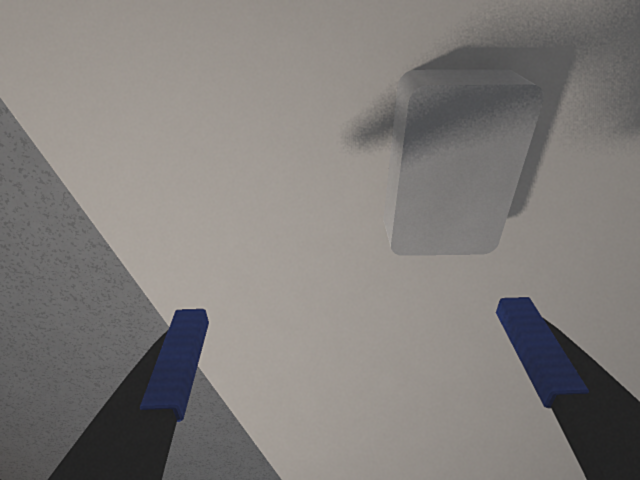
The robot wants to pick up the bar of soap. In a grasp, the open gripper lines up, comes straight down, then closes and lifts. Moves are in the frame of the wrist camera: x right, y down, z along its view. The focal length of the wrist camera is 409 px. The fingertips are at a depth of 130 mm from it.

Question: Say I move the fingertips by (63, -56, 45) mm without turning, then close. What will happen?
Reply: It's held firmly, and lifts cleanly.
